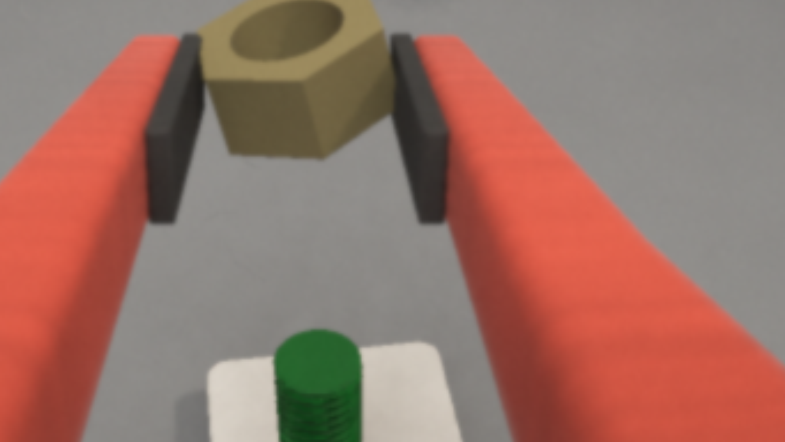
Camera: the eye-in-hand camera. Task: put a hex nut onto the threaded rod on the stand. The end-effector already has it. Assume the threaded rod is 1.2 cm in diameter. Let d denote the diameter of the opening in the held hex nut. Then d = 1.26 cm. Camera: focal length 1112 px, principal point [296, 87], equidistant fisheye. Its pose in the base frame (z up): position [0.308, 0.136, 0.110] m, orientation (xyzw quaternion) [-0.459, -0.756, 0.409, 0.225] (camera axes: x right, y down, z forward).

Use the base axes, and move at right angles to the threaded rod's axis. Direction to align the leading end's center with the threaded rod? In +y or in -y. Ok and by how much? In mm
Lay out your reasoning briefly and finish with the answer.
Move right ≈ 0.1 mm, along [-0.49, 0.87, 0.00]
Move away from the camera ≈ -3.9 mm, along [-0.87, -0.49, 0.00]
y: 0.1 × 0.87 + -3.9 × -0.49 = 2.0 mm
Answer: 2.0 mm +y

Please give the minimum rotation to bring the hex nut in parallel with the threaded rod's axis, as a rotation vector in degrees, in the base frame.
[-11, -4, 0]

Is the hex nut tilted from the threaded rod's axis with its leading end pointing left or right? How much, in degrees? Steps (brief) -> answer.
Leading end at [308, 106]
10 mm back along its center line: [286, 30]
If it were straight, that would be at [305, 29]
The difference has a component of 18.4 px left
At about 9.34 px/mm, that's 18.4 / 9.34 = 2.0 mm
Its top leans asin(2.0 / 10) = 12° that way, so its leading end points right
Answer: 12 deg right

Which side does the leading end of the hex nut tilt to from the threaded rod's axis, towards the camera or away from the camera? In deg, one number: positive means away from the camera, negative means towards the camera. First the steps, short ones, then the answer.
If it were straight, the hex nut would be seen about 55° from end-on
It's seen about 57° from end-on
Its top leans 57 - 55 = 2° away from the camera, so its leading end points towards the camera
Answer: -2

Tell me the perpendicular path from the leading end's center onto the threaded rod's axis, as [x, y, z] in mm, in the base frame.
[3.3, 2.0, 0.0]

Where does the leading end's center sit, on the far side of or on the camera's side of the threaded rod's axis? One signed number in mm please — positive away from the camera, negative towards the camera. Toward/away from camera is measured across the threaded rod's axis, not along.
3.9

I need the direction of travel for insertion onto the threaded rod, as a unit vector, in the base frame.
[0.00, 0.00, -1.00]
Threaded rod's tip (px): [317, 359]
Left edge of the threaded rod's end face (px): [273, 360]
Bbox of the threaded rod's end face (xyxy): [273, 327, 361, 392]
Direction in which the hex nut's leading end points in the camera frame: [0.23, 0.82, 0.53]
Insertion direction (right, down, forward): [0.04, 0.82, 0.56]
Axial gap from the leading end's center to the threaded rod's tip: 37.9 mm
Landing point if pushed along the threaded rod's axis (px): [316, 337]
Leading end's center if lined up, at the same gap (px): [309, 126]
